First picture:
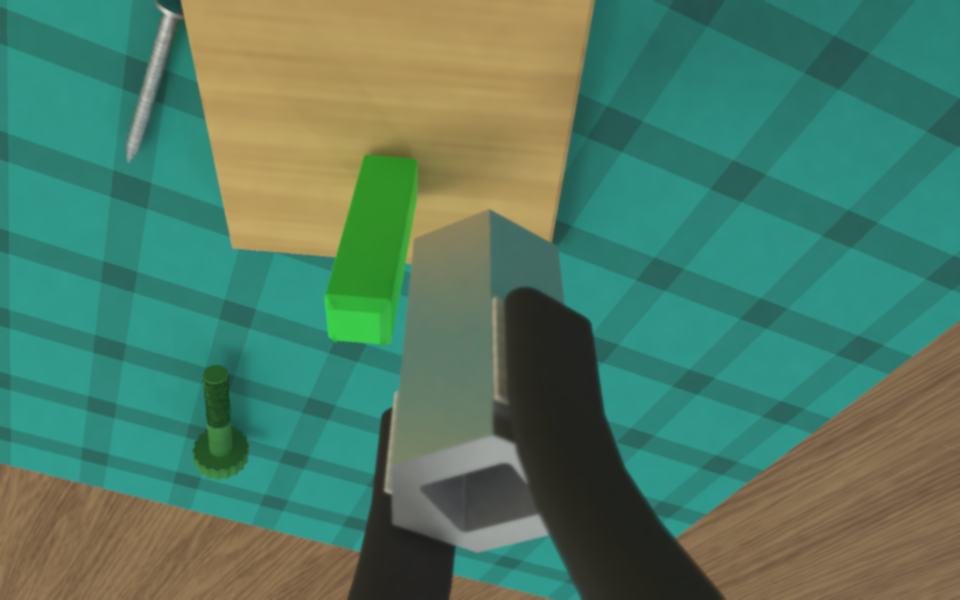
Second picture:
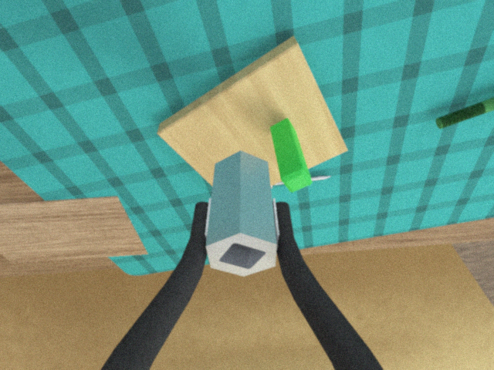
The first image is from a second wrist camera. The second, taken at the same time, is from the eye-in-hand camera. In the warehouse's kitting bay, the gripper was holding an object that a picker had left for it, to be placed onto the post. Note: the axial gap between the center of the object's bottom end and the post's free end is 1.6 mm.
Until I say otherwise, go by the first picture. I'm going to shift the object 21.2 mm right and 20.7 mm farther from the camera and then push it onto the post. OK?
No. That move goes the wrong way. Swing the object's rear end 2.7° left, pivoting on its leading end. Turn it 30.1° clockwise, as seen from its rear end. Move the object 21.2 mm left and 20.7 mm farther from the camera. Then slide it straight on.
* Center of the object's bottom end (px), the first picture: [483, 272]
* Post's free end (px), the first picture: [357, 327]
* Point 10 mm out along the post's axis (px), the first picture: [348, 366]
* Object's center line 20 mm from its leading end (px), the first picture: [483, 357]
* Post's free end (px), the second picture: [297, 183]
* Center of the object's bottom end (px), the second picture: [242, 173]
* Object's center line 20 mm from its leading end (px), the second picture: [242, 204]
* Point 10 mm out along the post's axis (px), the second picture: [301, 198]
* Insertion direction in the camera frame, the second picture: [-0.05, -0.71, 0.71]
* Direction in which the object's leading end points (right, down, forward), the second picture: [0.00, -0.69, 0.73]
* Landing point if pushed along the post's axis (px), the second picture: [241, 171]
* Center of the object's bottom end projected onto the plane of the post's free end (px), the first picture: [483, 266]

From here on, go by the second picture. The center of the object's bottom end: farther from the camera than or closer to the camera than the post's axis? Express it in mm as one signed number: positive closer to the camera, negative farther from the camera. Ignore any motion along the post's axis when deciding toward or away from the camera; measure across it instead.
+14.7

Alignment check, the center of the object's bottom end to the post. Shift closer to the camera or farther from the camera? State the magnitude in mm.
14.7 mm farther
